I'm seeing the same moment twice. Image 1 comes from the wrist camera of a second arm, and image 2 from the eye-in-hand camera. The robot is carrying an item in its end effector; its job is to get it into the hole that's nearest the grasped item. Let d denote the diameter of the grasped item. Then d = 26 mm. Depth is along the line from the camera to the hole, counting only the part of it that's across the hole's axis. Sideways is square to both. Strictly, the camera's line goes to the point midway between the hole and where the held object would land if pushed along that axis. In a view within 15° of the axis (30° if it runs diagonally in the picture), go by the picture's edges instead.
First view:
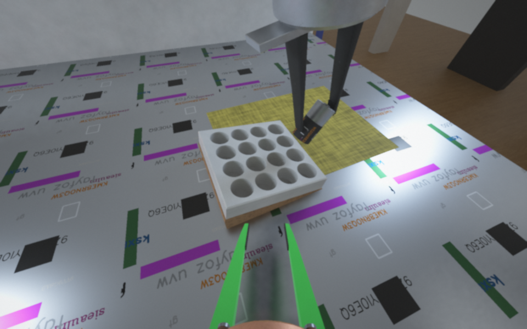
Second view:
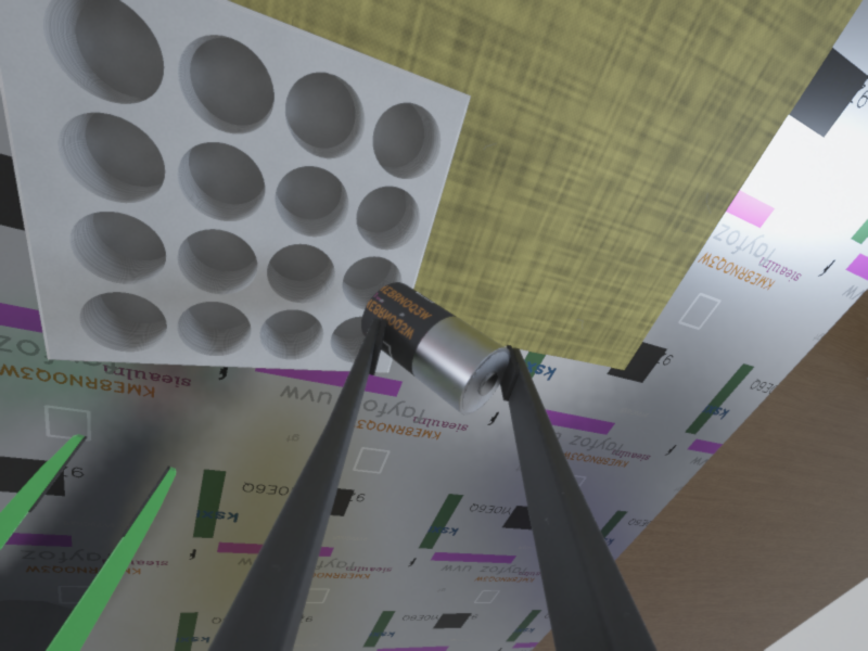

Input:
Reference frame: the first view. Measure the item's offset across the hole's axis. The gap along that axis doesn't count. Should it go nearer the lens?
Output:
Yes
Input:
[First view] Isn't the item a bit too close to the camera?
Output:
No
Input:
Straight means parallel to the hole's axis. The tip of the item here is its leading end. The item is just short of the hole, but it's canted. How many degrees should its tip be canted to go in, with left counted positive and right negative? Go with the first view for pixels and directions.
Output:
-18°
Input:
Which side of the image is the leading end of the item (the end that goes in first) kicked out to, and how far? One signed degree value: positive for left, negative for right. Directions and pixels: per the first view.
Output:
18°
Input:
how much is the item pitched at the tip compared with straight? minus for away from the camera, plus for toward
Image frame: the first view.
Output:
+22°
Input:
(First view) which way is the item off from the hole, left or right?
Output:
left
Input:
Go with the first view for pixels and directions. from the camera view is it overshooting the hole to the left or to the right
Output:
to the left
